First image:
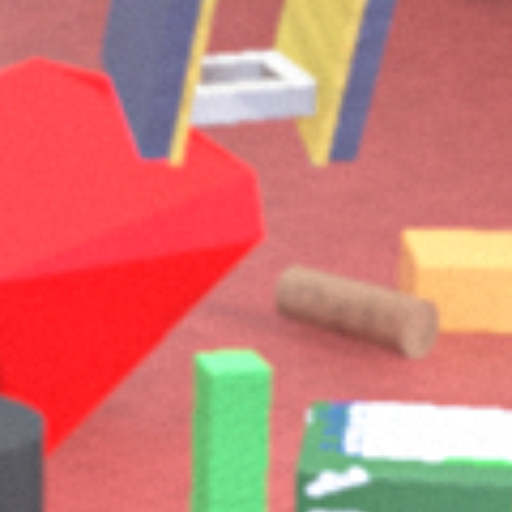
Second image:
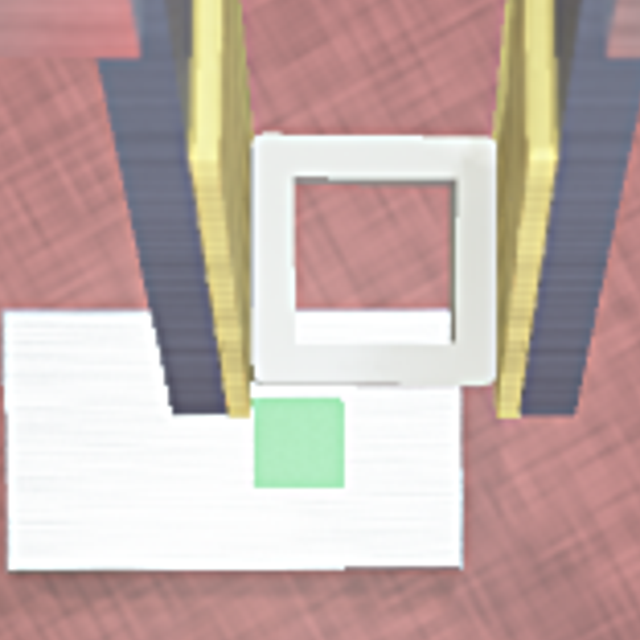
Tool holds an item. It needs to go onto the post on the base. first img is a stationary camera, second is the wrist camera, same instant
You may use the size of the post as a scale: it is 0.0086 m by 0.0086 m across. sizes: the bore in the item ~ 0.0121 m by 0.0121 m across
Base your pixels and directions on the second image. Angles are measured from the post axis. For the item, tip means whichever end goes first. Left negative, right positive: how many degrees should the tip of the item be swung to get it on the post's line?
3°
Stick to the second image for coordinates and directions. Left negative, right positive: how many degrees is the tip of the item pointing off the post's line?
-3°
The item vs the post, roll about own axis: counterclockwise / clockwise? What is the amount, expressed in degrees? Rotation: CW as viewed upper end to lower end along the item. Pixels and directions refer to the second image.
0°
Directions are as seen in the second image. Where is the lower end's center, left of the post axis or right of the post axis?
right
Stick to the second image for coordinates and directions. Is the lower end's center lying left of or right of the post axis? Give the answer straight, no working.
right
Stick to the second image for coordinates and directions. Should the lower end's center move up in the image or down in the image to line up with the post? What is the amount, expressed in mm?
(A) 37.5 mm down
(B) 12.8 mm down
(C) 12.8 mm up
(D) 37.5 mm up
B
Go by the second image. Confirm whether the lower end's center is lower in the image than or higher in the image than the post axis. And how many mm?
12.8 mm higher
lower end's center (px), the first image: (232, 104)
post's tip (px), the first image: (232, 361)
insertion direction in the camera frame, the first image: [-0.06, 0.92, 0.39]
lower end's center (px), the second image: (370, 266)
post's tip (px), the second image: (298, 442)
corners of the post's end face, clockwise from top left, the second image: (252, 396), (343, 396), (344, 488), (253, 488)
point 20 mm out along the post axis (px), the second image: (299, 439)
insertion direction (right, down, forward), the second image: [-0.04, -0.10, 0.99]
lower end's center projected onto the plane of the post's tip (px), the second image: (353, 306)
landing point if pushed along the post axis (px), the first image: (223, 391)
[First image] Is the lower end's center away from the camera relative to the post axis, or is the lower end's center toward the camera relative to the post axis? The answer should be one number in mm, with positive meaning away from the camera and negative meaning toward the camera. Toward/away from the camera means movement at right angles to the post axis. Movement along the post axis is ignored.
-13.8
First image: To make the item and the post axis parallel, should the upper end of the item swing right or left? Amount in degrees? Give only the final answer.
3° right
